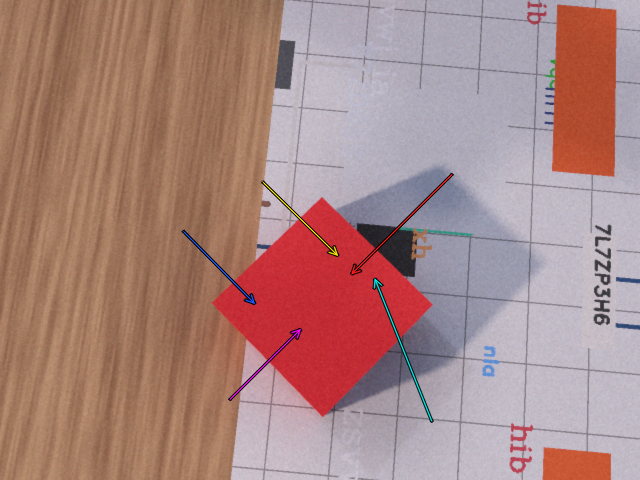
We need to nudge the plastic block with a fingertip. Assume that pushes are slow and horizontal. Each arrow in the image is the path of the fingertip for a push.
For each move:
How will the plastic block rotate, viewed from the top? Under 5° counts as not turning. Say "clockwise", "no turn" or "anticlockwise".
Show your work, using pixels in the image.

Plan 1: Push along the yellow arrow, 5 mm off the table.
Center of mass: (322, 308)
Path: (262, 182) to (337, 254)
Looking along the push, its line passes 18 mm left of the center of mass.
Pushing on the left turns it clockwise.
Answer: clockwise
